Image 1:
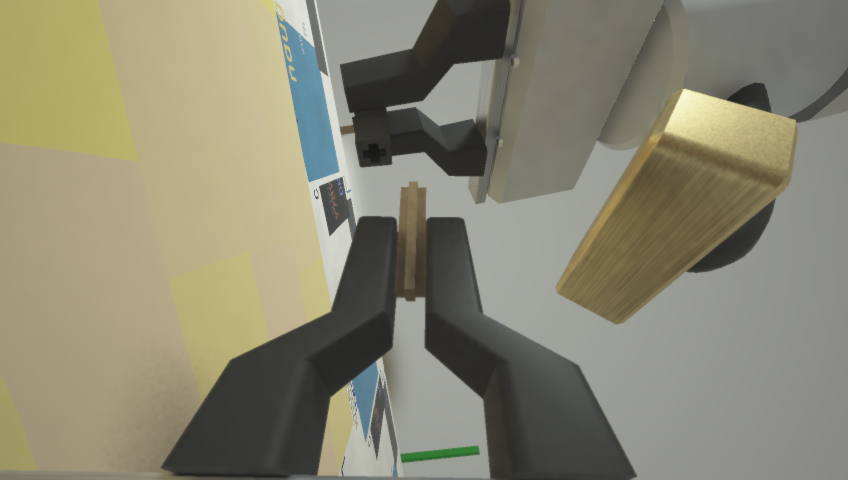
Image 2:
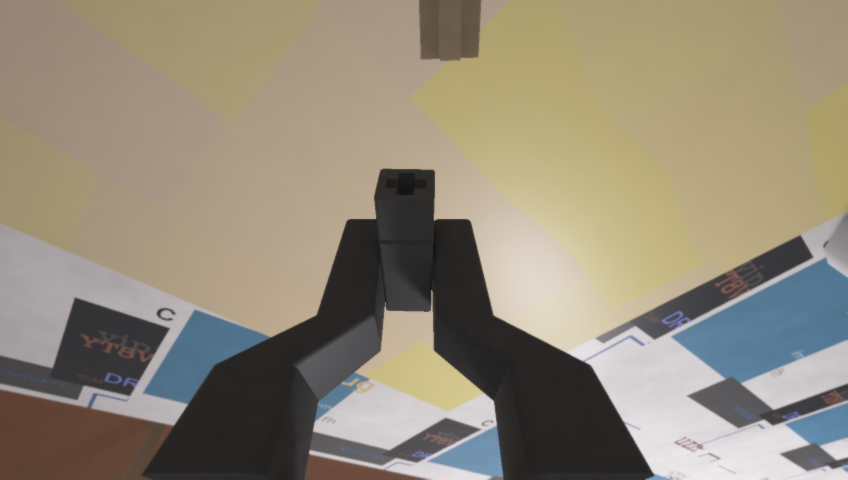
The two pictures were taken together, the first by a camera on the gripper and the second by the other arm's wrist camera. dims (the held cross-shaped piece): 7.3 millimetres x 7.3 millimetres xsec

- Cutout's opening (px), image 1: [374, 153]
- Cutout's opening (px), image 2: [405, 183]
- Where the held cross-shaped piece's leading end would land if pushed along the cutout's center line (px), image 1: [405, 133]
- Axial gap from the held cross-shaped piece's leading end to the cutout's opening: 26 mm
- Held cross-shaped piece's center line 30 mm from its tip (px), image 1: [410, 283]
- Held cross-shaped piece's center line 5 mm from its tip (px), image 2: [449, 10]
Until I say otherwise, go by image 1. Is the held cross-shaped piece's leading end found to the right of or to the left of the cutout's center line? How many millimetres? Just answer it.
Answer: Right, 11 mm
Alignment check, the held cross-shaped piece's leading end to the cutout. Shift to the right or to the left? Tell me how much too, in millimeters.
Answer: Left, 11 mm
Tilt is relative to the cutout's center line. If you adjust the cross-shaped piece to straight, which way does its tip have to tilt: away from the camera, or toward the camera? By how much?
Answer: Away from the camera, 2 degrees
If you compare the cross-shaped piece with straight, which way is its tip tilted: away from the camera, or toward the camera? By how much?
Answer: Toward the camera, 2 degrees
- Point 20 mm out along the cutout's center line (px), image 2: [402, 78]
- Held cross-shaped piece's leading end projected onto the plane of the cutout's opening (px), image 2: [441, 216]
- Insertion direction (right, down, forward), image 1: [-0.13, -0.82, 0.56]
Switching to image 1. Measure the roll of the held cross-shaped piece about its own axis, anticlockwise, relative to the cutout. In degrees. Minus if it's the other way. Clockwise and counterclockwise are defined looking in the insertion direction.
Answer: 0
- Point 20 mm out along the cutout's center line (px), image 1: [377, 195]
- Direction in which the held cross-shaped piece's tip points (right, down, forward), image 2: [0.03, 0.83, 0.56]
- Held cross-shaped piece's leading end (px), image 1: [413, 190]
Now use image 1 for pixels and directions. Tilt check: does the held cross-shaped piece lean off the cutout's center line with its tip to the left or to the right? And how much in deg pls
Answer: Right, 8°
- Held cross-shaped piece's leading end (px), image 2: [449, 57]
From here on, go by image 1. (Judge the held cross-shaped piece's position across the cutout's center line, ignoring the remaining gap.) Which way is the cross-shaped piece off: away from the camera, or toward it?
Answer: toward
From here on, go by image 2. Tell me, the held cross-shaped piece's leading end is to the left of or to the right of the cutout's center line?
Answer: Right
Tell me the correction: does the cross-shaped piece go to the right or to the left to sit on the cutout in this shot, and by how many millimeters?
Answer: To the left, 7 millimeters
